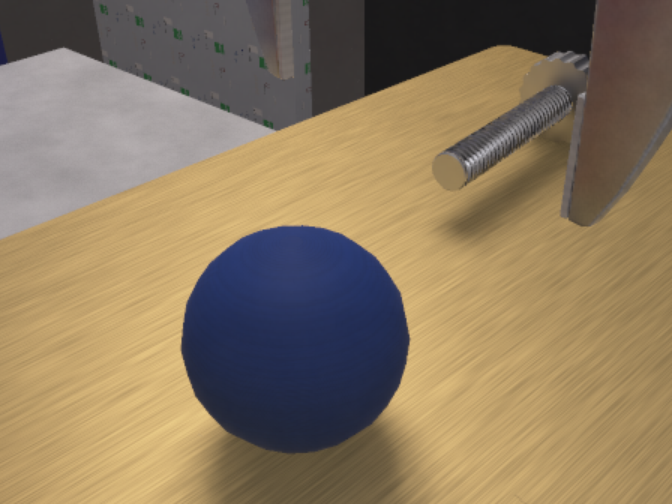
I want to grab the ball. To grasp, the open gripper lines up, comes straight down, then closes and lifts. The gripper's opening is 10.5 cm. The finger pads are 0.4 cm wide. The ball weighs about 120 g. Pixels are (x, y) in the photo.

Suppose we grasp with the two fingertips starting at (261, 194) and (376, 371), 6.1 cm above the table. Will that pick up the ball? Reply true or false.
false
